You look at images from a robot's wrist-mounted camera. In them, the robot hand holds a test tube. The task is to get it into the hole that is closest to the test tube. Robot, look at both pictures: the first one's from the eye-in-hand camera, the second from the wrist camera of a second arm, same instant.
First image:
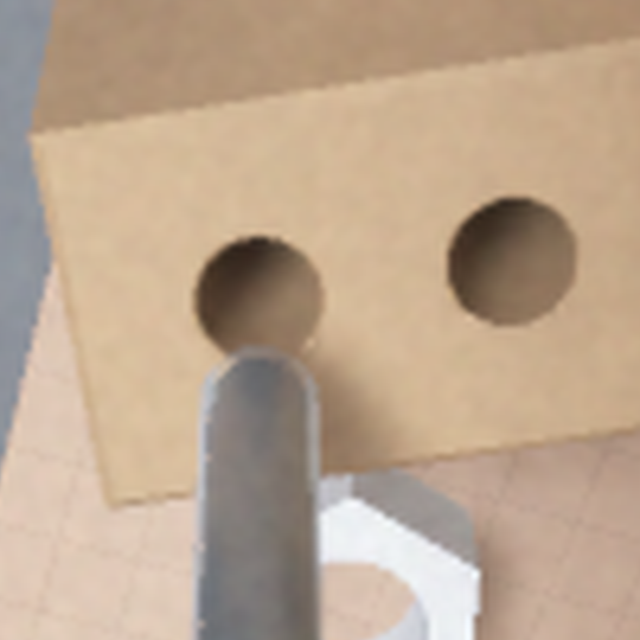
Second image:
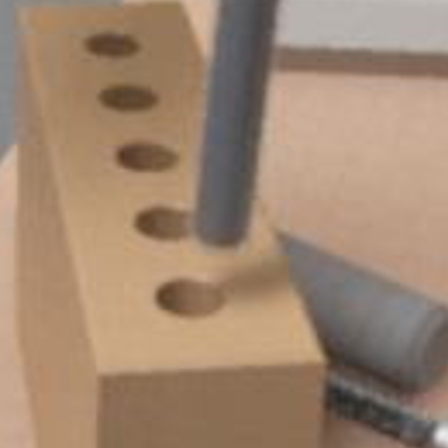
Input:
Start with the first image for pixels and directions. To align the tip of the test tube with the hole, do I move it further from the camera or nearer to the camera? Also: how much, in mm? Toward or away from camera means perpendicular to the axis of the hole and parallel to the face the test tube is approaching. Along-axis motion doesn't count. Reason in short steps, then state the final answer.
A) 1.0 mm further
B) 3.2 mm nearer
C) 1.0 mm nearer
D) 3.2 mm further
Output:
The first image: tip at x=259, y=395, hole at x=259, y=303
The second image: tip at x=219, y=240, hole at x=190, y=296
Let g be the gap along the axis, d the offset away from the first image's camera, and s the offset to the right in the first image
s ≈ 0.0 mm
In the first image it looks 6.1 mm out along the axis: 0.37 g + 0.93 d = 6.1
In the second image it looks 7.2 mm out along the axis: 0.84 g + 0.03 d + 0.55 s = 7.2
Solving: g = 8.5 mm, d = 3.2 mm
So: B

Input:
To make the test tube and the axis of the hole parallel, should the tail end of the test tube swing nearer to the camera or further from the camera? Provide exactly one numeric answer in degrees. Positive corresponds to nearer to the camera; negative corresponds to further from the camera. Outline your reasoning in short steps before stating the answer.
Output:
Tip at x=259, y=395
20 mm back along its center line: x=258, y=541
If it were straight, that would be at x=259, y=525
The difference has a component of 16.3 px further from the camera
At about 14.49 px/mm, that's 16.3 / 14.49 = 1.1 mm
Its tail end leans asin(1.1 / 20) = 3° that way, so its tip points nearer to the camera
So: 3

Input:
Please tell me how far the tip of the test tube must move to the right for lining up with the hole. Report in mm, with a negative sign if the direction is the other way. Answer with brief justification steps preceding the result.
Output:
Tip at x=259, y=395, hole at x=259, y=303
Gap along the axis ≈ 8.5 mm
Pushed straight in, it lands at x=258, y=347
Its miss has a component of 0.7 px to the left
Scale that way ≈ 13.92 px/mm
Offset = 0.7 / 13.92 = 0.1 mm
So: 0.1
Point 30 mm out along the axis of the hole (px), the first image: x=260, y=488
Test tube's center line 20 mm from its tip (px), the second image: x=236, y=99
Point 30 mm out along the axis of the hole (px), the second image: x=200, y=87
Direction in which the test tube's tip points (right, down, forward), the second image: [-0.07, 0.91, 0.41]
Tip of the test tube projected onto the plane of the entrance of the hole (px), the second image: x=216, y=297

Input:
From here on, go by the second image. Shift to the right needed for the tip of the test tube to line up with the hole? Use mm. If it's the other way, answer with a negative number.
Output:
-3.2

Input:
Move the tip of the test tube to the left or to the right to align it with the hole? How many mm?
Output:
3.2 mm left

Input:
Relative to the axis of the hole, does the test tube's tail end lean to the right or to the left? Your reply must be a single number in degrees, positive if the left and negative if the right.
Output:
-3
